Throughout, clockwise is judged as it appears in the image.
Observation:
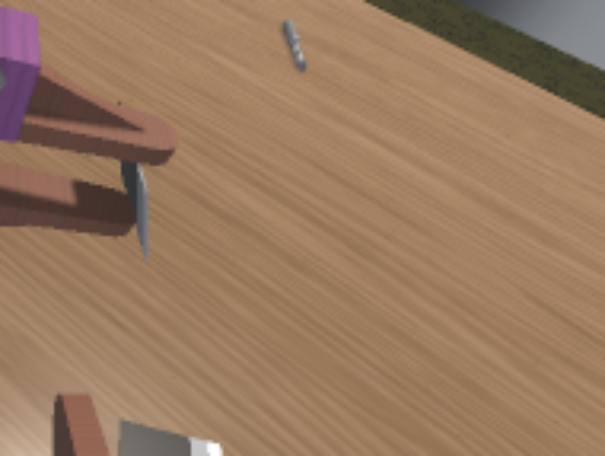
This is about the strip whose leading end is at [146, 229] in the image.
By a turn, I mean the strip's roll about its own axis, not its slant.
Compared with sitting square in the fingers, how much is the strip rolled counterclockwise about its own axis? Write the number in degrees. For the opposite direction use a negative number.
25
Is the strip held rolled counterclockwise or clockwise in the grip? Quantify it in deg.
25 degrees counterclockwise
